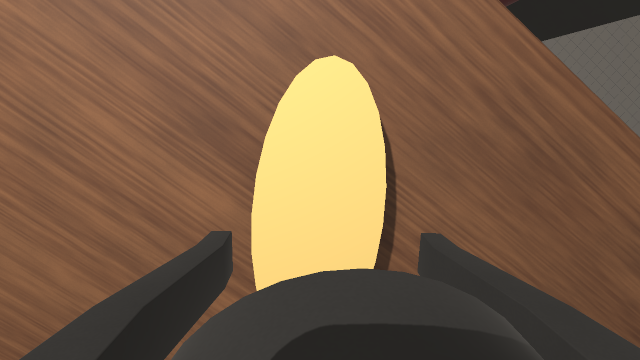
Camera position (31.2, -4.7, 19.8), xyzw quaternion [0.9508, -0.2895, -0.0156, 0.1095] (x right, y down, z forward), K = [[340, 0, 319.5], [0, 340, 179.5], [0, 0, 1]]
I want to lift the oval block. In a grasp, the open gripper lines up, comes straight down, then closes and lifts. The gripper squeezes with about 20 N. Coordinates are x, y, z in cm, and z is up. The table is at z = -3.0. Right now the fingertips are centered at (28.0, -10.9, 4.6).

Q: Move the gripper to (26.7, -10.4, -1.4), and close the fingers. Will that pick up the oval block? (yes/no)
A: no
